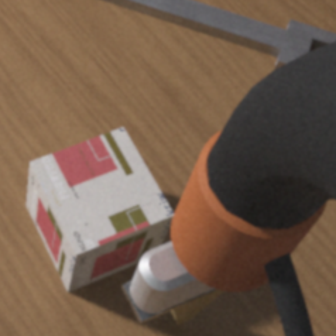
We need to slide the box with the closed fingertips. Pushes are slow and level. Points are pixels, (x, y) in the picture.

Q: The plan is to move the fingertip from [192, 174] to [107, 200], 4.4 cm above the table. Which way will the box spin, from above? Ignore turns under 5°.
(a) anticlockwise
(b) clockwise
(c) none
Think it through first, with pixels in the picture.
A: In the picture, it goes mostly left.
The center of mass is at [95, 210]. Projected to the push's height, it's at [97, 203].
The push's line passes through the center of mass.
Pushing left, through the center of mass, slides it with almost no turn.
Answer: c
